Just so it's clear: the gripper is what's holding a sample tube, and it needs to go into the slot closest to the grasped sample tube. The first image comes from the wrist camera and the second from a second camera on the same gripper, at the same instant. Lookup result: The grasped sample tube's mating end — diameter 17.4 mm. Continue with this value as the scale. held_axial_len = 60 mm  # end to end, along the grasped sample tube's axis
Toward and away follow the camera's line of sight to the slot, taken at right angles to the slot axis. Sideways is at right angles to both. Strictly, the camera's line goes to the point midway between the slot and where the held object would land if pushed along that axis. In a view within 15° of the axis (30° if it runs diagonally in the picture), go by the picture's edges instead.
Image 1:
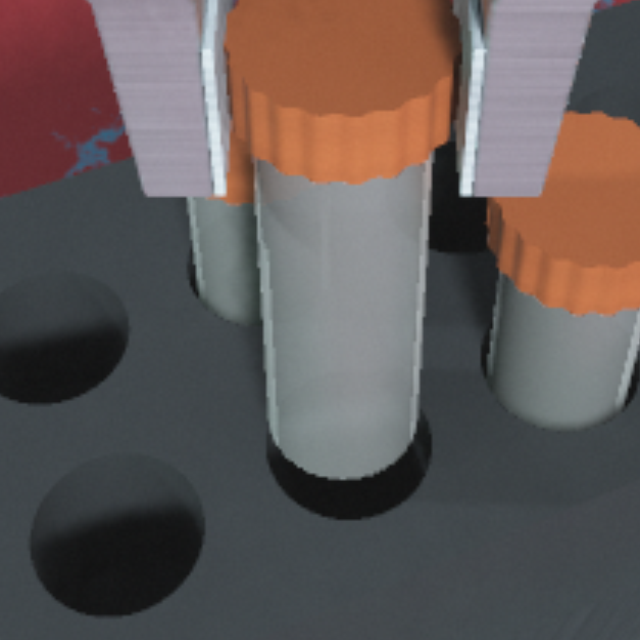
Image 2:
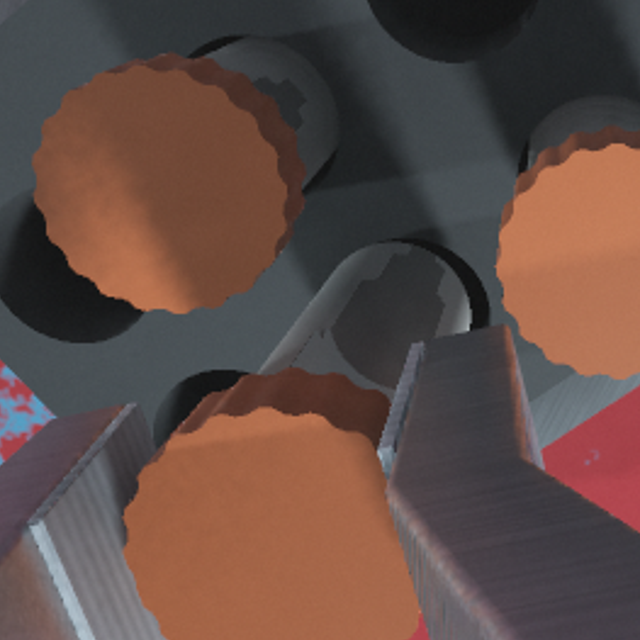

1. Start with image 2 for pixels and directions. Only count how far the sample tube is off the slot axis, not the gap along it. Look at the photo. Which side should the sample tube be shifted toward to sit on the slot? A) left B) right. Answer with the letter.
B

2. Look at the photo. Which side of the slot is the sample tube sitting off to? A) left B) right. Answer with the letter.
A

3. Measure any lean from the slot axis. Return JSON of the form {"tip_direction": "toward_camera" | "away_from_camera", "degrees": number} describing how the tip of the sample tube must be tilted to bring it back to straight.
{"tip_direction": "toward_camera", "degrees": 3}

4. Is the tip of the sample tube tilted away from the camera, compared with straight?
Yes

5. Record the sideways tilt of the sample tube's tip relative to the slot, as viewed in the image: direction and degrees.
Right, 2°

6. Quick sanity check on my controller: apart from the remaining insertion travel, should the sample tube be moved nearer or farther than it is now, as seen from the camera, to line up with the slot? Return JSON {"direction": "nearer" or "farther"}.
{"direction": "farther"}

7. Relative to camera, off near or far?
Near
